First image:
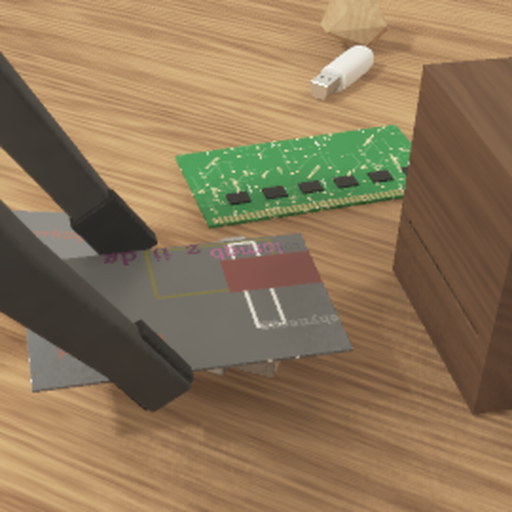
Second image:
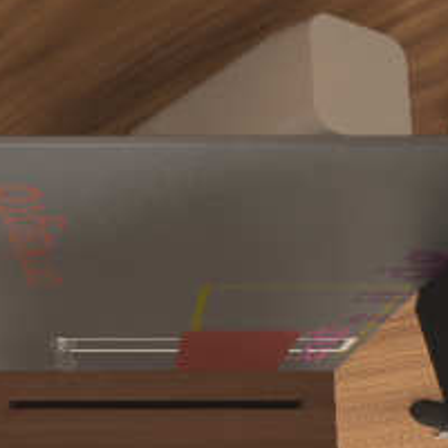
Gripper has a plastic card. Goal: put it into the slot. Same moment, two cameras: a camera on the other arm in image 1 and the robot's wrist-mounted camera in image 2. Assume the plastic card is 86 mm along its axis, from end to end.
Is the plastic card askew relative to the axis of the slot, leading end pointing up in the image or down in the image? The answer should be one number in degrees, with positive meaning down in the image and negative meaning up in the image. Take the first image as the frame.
0
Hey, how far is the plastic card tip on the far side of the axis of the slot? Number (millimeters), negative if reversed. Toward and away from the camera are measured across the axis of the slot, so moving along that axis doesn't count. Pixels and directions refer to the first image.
-0.2
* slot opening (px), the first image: [440, 274]
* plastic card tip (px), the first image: [325, 288]
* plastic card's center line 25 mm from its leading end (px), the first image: [241, 298]
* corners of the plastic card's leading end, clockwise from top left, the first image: [302, 235], [352, 345], [351, 347], [301, 237]
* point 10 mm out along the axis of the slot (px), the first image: [408, 278]
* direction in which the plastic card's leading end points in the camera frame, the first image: [0.98, -0.11, 0.16]
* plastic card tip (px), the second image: [158, 368]
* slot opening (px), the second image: [155, 403]
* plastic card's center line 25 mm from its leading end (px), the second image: [163, 332]
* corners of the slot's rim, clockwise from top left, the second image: [14, 399], [295, 399], [296, 406], [14, 407]
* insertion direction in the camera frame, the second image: [0.00, 0.24, 0.97]
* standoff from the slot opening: 35.4 mm
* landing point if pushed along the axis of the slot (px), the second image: [154, 403]
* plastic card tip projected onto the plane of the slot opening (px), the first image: [440, 273]
